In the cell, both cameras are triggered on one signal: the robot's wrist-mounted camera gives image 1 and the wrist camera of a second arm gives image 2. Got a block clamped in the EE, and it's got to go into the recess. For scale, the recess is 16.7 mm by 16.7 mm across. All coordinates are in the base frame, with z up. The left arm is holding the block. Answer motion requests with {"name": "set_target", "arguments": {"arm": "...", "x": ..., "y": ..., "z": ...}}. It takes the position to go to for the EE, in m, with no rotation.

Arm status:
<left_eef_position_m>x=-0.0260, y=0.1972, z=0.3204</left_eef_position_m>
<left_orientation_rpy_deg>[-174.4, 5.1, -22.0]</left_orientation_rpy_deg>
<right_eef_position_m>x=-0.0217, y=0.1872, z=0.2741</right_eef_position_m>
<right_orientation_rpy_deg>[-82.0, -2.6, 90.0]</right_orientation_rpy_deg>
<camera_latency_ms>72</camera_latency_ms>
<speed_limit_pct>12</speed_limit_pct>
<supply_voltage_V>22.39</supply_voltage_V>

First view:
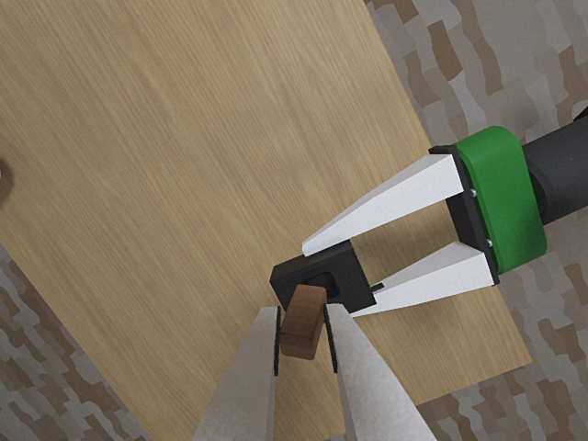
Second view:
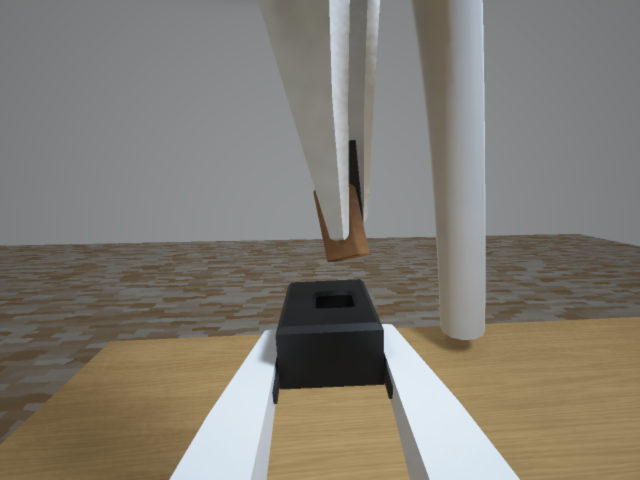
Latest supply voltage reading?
22.39 V
